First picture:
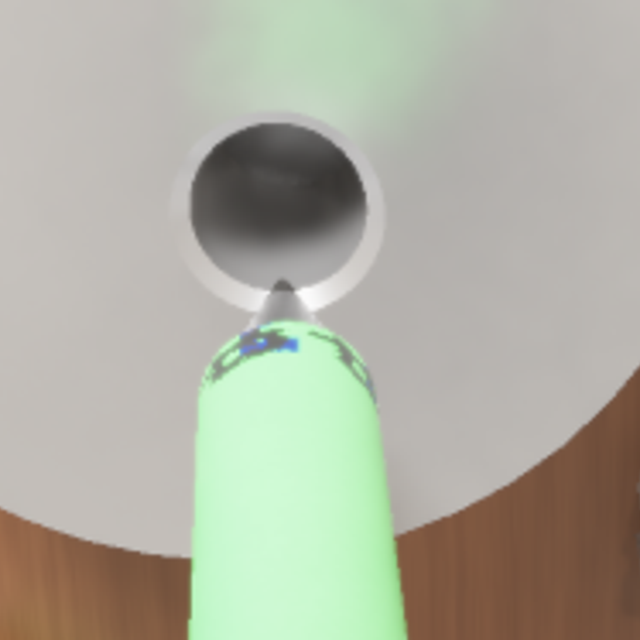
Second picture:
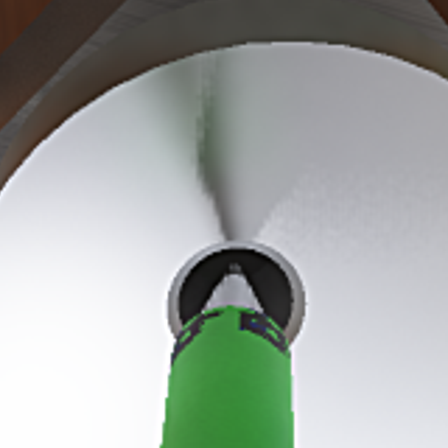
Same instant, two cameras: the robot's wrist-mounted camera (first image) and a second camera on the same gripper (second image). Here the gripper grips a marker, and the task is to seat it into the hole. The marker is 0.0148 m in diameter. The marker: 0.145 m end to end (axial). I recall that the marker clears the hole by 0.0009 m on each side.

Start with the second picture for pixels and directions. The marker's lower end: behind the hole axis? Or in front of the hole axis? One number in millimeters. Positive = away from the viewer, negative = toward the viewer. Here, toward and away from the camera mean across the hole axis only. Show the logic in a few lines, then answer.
The second picture: leading end at (234, 269), hole at (235, 308)
The first picture: leading end at (282, 286), hole at (277, 214)
Let g be the gap along the axis, d the offset away from the second picture's camera, and s the offset to the right in the second picture
s ≈ 0.4 mm
In the second picture it looks -5.3 mm out along the axis: 0.36 g + 0.93 d = -5.3
In the first picture it looks 6.5 mm out along the axis: 0.34 g - 0.91 d + 0.25 s = 6.5
Solving: g = 1.8 mm, d = -6.4 mm
=> -6.4

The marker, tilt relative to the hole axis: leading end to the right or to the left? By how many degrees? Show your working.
Leading end at (234, 269)
30 mm back along its center line: (230, 361)
If it were straight, that would be at (244, 354)
The difference has a component of 14.6 px to the left
At about 8.21 px/mm, that's 14.6 / 8.21 = 1.8 mm
Its tail end leans asin(1.8 / 30) = 3° that way, so its leading end points to the right
=> Right, 3°

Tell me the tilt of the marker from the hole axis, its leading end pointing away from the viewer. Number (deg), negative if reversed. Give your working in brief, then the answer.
Leading end at (234, 269)
30 mm back along its center line: (230, 361)
If it were straight, that would be at (244, 354)
The difference has a component of 5.9 px away from the viewer
At about 7.59 px/mm, that's 5.9 / 7.59 = 0.8 mm
Its tail end leans asin(0.8 / 30) = 2° that way, so its leading end points toward the viewer
=> -2

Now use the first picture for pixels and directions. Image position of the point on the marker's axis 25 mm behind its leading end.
(286, 383)

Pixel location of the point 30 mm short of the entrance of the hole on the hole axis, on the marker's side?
(262, 337)

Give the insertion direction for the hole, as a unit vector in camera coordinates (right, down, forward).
[-0.04, -0.48, 0.88]

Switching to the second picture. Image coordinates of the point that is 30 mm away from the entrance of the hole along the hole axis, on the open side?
(245, 396)

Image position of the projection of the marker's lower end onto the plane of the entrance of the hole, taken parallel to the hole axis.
(234, 264)

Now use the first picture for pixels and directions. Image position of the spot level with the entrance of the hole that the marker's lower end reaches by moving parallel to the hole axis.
(283, 279)
